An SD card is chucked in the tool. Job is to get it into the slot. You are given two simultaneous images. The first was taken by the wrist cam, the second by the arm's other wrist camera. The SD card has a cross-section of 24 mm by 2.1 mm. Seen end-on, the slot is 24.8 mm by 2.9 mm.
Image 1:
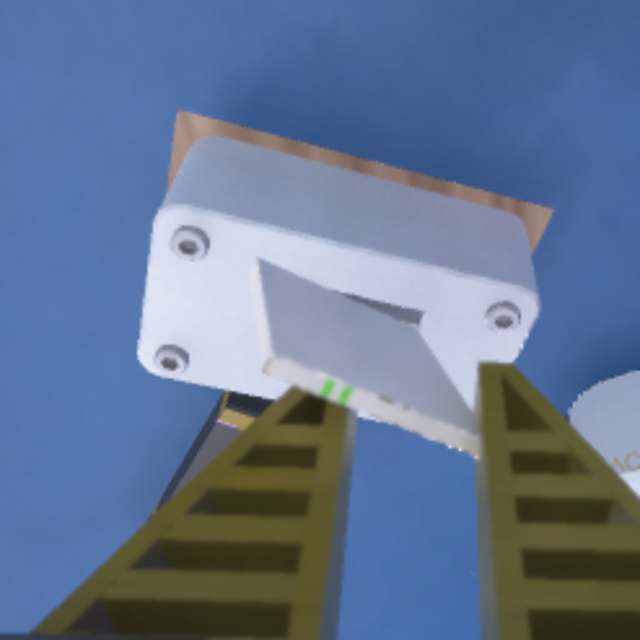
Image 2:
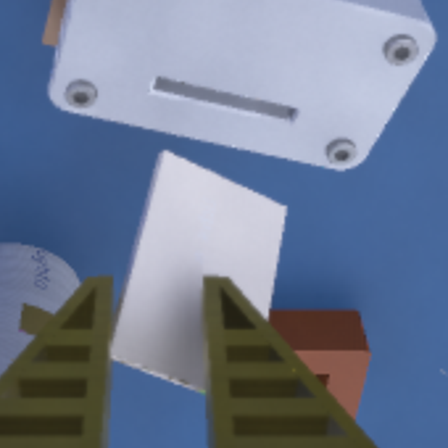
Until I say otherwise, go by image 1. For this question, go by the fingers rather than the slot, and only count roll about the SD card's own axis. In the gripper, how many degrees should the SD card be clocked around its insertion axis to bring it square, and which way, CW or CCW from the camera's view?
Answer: 28° CCW
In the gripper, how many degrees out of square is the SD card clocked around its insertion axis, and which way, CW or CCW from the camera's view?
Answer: 28° CW
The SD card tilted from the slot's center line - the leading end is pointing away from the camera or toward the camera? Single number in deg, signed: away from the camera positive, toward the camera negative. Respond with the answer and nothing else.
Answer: 22
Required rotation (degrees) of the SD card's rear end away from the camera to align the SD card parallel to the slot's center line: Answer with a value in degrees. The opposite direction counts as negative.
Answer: 22
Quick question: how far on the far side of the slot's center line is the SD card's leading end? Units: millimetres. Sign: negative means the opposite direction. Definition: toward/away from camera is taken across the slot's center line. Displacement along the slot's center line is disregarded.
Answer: -8.6
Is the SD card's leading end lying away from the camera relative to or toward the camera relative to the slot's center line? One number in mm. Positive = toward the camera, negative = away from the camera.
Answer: 8.6
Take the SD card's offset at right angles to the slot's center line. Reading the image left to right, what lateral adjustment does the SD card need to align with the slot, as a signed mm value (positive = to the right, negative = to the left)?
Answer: +1.0 mm
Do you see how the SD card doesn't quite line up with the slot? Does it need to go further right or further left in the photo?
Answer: It needs to go further right.
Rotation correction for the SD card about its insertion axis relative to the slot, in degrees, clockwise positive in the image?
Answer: -15
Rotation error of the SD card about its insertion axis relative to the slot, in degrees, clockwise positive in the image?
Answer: +15
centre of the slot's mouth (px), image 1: x=342, y=302
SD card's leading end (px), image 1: x=336, y=300
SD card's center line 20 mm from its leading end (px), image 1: x=361, y=359
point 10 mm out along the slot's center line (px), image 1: x=337, y=348
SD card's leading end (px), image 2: x=224, y=180
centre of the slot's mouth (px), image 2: x=225, y=101
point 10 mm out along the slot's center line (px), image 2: x=228, y=142
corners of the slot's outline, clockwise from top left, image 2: x=156, y=78, x=296, y=110, x=290, y=122, x=152, y=91
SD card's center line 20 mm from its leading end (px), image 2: x=197, y=300
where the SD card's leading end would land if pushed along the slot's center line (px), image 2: x=221, y=138
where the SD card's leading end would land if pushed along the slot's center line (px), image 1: x=342, y=256
